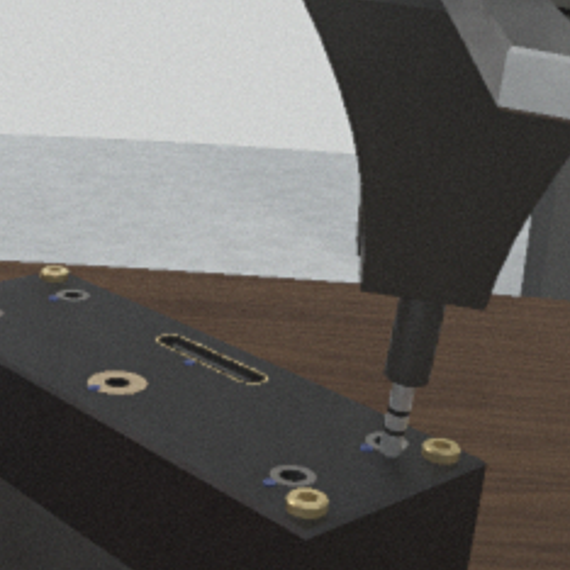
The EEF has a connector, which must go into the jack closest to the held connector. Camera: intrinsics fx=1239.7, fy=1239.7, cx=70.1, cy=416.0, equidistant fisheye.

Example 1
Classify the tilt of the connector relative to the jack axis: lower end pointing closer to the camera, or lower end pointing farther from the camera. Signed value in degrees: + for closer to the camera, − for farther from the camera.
-6

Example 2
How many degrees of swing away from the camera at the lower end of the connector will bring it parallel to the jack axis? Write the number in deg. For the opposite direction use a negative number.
-6

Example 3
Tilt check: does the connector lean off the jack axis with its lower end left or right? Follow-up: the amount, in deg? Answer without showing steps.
left, 5°

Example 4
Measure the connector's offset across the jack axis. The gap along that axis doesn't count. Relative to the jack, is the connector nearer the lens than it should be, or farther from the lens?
Nearer

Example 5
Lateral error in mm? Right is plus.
0.7 mm

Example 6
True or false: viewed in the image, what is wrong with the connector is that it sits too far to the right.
True

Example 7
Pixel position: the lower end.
x=389, y=453

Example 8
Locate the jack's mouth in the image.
x=386, y=441

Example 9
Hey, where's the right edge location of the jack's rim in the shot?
x=399, y=443

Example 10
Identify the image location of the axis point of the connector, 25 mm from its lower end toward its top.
x=420, y=311

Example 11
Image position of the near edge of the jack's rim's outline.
x=385, y=447

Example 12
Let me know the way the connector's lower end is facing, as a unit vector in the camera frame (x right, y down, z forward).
[-0.06, 0.85, 0.52]

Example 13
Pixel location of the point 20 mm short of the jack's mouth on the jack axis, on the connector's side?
x=400, y=324

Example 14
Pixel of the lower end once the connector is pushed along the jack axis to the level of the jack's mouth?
x=388, y=455

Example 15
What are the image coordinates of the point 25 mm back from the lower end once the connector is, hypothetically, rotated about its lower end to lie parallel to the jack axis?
x=407, y=302

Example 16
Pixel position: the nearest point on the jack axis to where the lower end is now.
x=386, y=440
